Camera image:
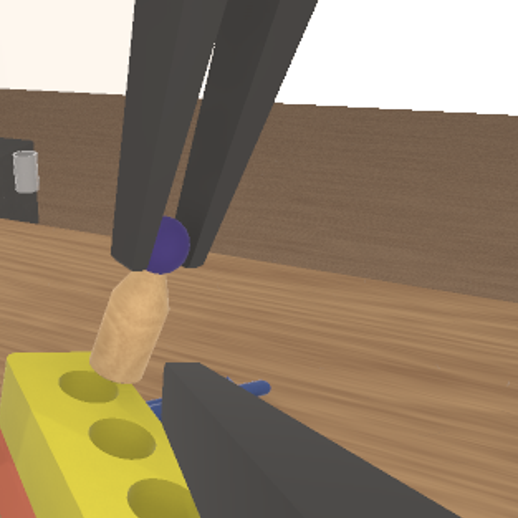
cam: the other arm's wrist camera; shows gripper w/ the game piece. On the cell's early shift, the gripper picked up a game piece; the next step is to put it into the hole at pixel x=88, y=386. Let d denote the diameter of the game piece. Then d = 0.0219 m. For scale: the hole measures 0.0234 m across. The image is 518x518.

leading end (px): (115, 368)
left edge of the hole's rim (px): (58, 379)
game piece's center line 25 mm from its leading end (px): (136, 312)
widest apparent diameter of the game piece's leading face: 53 px
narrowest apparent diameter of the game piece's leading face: 26 px
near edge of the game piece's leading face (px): (112, 381)
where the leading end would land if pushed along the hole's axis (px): (113, 377)
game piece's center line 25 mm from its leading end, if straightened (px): (130, 310)
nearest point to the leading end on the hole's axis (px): (90, 376)
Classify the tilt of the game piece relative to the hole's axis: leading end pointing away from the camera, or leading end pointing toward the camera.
away
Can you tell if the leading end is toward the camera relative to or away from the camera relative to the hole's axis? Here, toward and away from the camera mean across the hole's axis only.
away
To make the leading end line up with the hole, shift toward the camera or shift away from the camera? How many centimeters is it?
1.15 cm toward
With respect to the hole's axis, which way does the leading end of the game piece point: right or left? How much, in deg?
5.3 degrees left
